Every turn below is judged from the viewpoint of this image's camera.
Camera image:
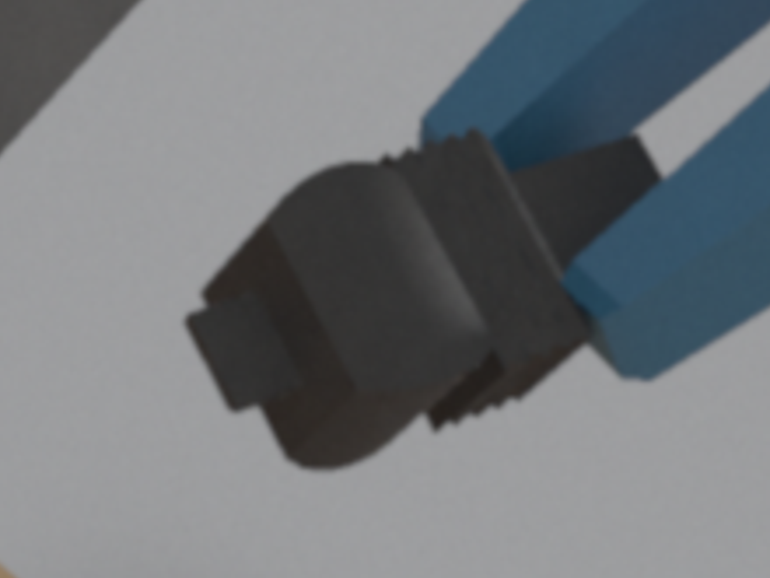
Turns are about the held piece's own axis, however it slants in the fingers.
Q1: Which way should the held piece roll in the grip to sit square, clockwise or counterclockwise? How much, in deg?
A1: counterclockwise, 24°
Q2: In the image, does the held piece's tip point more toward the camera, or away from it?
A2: toward
